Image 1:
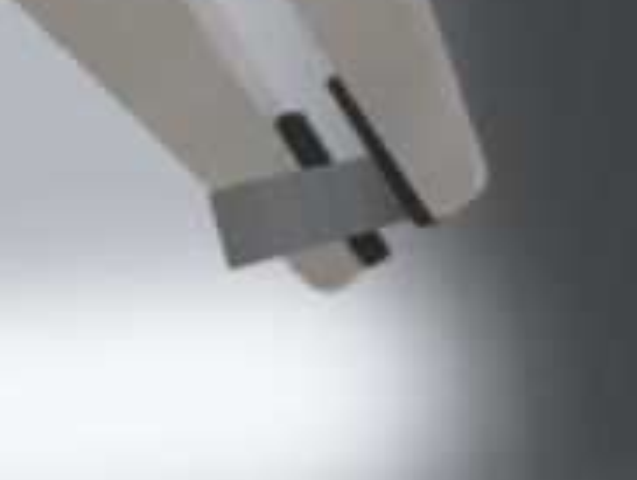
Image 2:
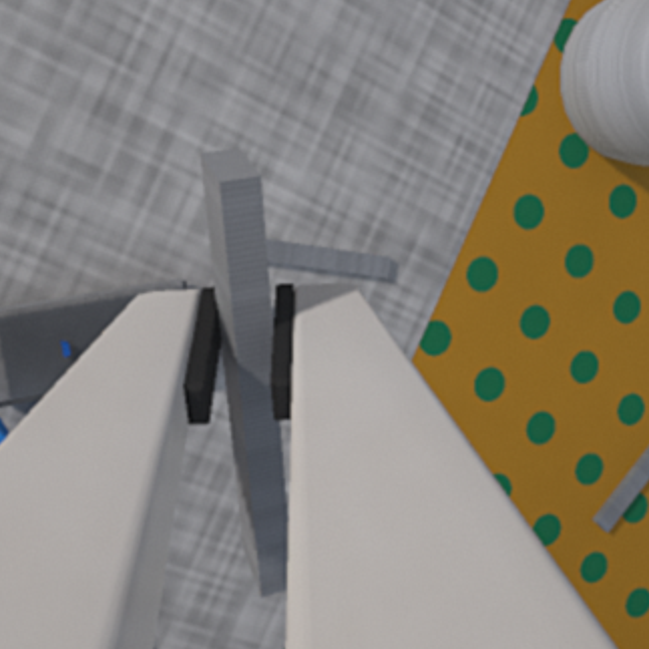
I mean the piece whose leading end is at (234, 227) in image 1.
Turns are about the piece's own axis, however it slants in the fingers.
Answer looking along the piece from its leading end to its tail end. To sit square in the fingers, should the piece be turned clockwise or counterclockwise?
counterclockwise
